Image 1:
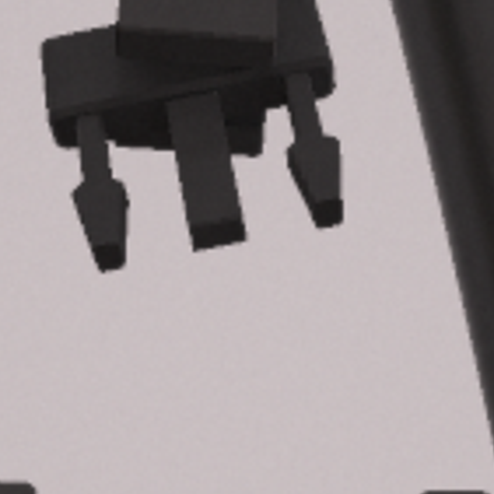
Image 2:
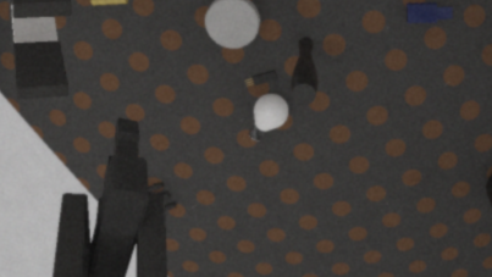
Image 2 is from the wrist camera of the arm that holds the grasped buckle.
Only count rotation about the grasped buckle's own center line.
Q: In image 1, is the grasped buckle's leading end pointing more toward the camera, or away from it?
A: Toward
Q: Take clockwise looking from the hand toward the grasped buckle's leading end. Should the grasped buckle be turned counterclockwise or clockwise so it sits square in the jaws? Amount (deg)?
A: 11° counterclockwise
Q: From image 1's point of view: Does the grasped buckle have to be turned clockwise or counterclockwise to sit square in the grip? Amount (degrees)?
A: 11° clockwise
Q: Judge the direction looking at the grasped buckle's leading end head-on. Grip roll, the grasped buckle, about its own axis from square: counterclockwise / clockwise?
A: Counterclockwise
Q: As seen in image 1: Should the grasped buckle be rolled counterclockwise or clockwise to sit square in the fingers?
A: Clockwise
